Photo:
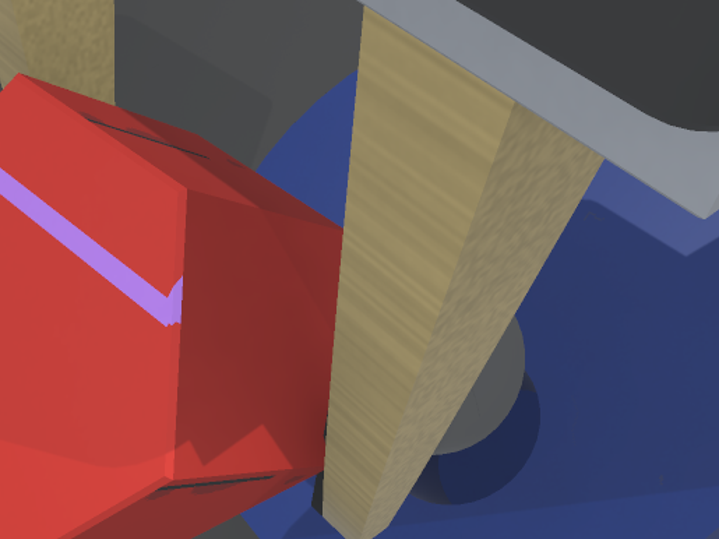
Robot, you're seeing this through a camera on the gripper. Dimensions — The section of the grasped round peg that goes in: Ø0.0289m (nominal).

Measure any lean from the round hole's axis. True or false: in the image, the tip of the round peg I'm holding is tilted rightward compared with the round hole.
True
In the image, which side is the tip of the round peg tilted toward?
Right
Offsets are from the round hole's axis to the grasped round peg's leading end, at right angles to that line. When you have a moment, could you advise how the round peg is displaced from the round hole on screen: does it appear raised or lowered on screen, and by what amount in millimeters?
Raised, 2.5 mm
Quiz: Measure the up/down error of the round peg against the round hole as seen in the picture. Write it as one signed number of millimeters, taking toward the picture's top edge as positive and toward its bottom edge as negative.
+2.5 mm
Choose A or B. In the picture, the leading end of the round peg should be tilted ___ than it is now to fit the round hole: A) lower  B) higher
A
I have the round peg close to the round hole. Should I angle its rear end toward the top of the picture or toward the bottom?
Top
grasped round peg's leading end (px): [434, 364]
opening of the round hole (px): [453, 422]
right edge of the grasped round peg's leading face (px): [524, 346]
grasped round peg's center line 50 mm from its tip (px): [259, 351]
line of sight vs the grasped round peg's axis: 24°
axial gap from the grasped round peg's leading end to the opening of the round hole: 28.3 mm
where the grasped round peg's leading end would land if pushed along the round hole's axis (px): [486, 404]
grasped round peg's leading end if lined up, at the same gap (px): [398, 385]
